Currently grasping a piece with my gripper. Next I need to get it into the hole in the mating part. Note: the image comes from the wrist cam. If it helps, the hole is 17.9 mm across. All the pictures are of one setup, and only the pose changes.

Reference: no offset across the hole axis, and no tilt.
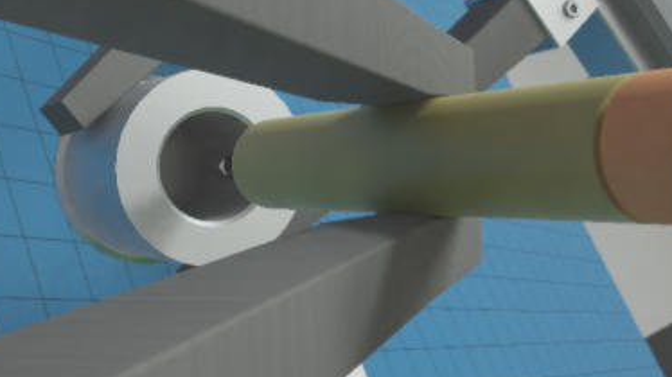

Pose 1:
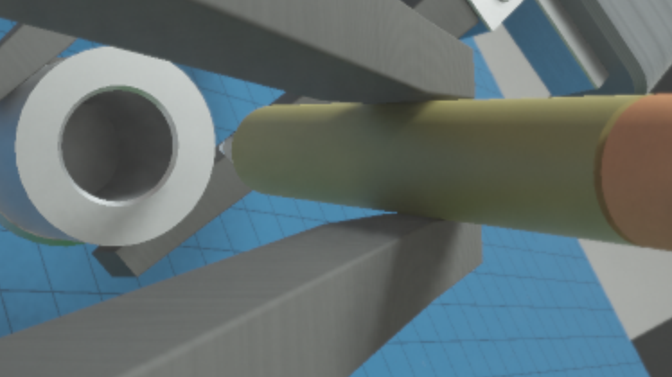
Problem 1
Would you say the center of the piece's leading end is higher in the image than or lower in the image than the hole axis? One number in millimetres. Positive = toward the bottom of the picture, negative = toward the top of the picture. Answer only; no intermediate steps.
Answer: 1.8

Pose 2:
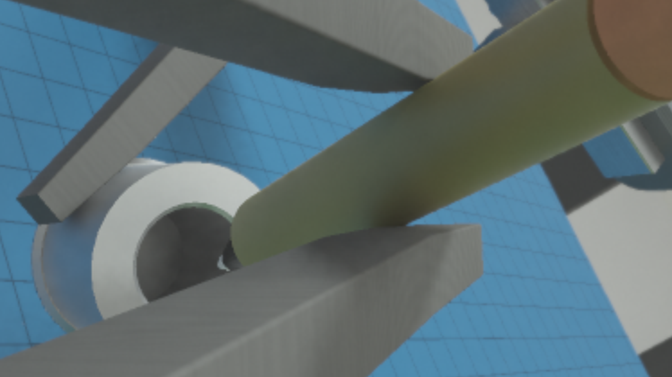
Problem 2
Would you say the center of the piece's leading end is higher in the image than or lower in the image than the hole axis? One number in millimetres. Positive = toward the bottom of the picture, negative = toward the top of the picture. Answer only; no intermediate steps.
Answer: -0.6

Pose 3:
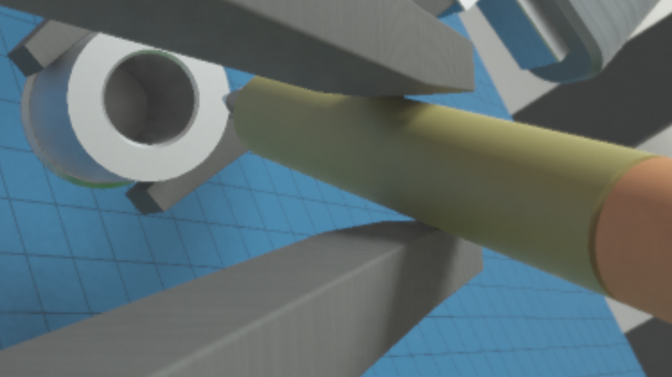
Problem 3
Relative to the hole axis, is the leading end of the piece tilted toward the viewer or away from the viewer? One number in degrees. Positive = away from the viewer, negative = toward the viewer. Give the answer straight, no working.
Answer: 2.2
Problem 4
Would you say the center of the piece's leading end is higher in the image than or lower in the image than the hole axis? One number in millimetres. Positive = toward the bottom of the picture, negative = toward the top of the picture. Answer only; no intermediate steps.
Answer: 2.5
